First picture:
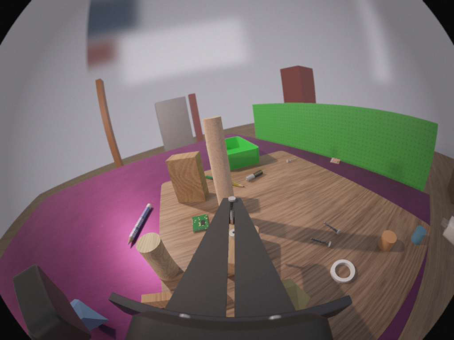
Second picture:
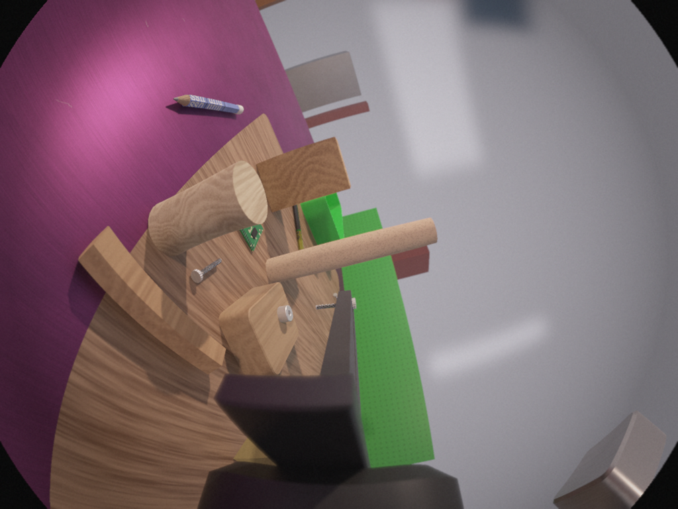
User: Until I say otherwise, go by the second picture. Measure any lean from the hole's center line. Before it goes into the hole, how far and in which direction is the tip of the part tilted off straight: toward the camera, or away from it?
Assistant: 5° toward the camera
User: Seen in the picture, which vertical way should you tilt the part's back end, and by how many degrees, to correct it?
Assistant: Up, 6°
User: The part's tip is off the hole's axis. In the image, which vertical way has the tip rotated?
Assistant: Up
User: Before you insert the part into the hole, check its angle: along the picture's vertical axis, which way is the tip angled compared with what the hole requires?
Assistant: Up
